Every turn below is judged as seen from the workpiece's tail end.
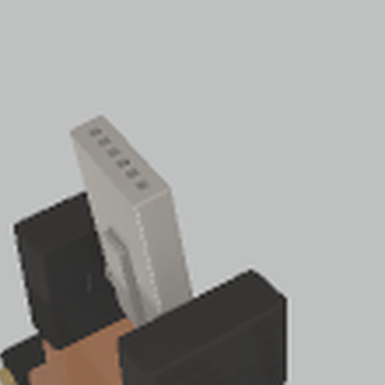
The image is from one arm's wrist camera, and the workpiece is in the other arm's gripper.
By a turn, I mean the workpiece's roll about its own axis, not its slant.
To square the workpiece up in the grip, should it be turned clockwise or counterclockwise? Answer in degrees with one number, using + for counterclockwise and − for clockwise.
-4.4

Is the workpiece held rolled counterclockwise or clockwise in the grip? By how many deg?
Counterclockwise, 4.4°
